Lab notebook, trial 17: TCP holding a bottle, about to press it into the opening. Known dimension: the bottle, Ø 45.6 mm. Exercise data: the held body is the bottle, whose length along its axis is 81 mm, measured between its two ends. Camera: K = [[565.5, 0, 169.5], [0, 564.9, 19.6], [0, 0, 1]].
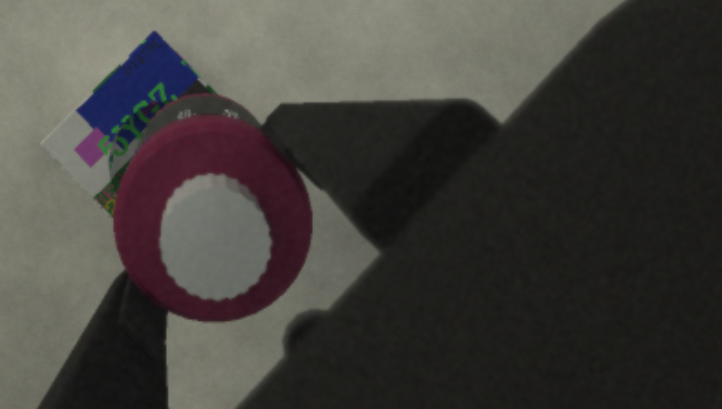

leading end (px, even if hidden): [203, 158]
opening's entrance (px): [172, 165]
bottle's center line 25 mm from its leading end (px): [206, 176]
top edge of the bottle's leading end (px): [203, 98]
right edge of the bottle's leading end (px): [263, 158]
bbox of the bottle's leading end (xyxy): [144, 99, 263, 218]
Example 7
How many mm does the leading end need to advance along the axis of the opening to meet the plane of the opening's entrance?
Hard to tell from nearly end-on: about 6 to 29 mm. A look from the side would settle it.
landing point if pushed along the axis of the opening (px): [203, 148]
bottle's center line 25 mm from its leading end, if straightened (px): [204, 175]
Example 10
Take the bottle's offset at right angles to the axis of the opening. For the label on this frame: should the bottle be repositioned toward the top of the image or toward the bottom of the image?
Bottom
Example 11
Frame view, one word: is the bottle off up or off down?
up
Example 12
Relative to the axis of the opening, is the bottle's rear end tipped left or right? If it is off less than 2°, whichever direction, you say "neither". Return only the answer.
neither
